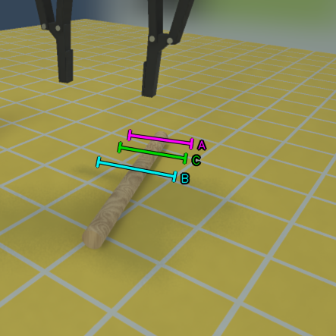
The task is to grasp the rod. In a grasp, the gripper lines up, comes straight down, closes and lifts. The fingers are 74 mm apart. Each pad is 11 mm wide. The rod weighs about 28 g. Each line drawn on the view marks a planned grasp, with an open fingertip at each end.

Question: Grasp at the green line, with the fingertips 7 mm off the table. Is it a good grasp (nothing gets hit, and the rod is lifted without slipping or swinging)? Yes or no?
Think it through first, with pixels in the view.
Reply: Open fingertips: (119, 147) and (185, 158)
Way in: clear.
The fingers overlap it by 9 mm from their tips.
Width at the pads: 16 mm
Once gripped, the pads press on it head-on.
Weight: about 28 g
Center of mass: (134, 177), 64 mm horizontally from the middle of where it's gripped
The pads can hold that.
Answer: Yes
